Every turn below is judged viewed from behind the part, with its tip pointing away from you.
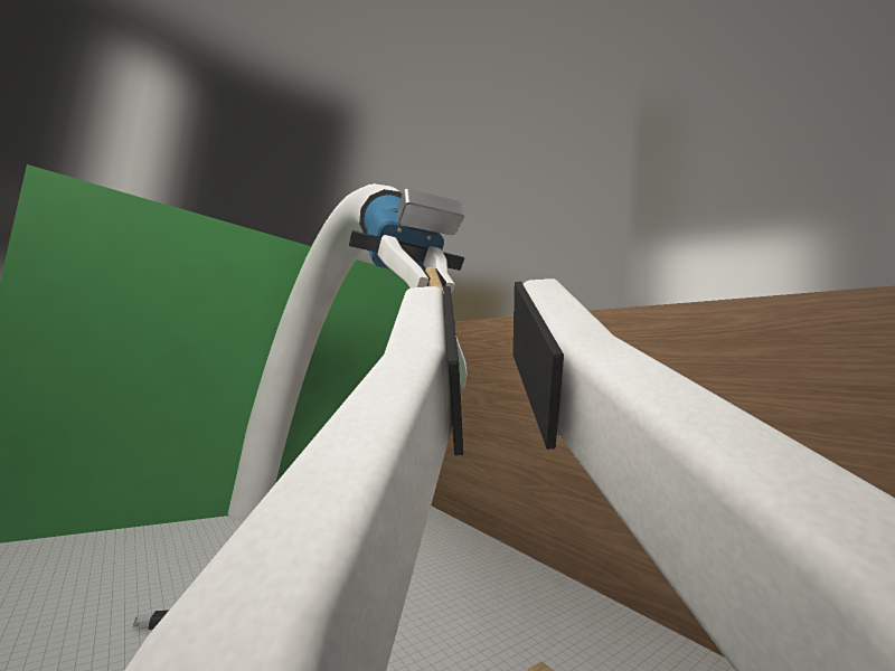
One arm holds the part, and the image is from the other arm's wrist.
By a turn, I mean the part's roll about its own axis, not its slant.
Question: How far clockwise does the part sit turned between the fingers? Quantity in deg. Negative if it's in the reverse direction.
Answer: 15.3
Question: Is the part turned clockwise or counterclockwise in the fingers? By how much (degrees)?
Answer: clockwise, 15.3 degrees
